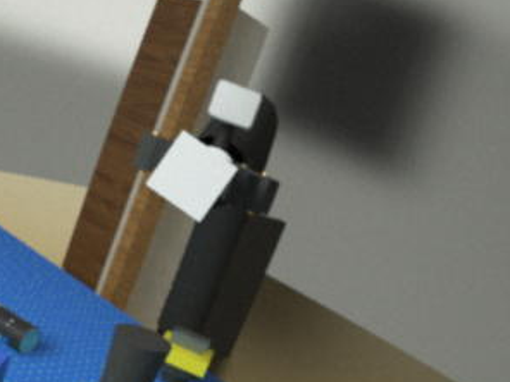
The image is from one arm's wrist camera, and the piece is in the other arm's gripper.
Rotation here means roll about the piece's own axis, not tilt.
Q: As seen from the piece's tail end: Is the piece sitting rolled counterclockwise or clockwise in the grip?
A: counterclockwise
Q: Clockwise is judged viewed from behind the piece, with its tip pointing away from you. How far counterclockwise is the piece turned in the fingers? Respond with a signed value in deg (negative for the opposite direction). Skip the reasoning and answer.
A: 15
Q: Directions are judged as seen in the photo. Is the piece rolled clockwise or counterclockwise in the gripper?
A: clockwise
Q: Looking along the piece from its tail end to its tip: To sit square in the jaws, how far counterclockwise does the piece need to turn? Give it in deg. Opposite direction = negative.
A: -15
